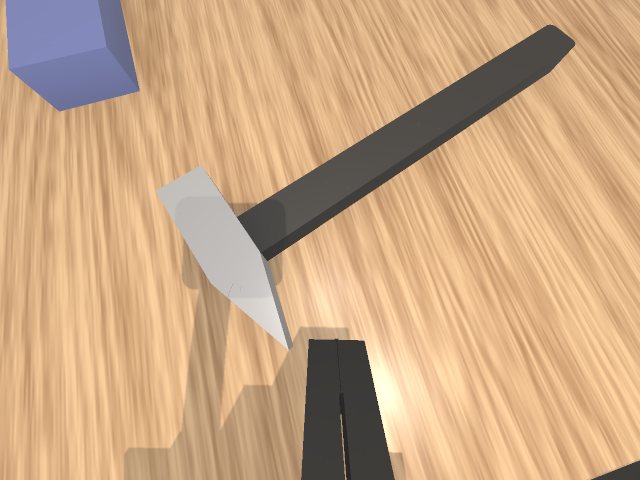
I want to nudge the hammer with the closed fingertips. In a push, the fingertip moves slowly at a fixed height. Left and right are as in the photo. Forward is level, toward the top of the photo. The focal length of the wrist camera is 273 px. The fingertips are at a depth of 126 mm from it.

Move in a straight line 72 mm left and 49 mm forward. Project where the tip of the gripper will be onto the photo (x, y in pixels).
[192, 245]

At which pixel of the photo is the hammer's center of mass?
[258, 228]

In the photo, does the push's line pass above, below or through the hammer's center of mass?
Below it

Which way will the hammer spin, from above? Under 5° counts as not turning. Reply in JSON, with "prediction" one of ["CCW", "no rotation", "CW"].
{"prediction": "CW"}
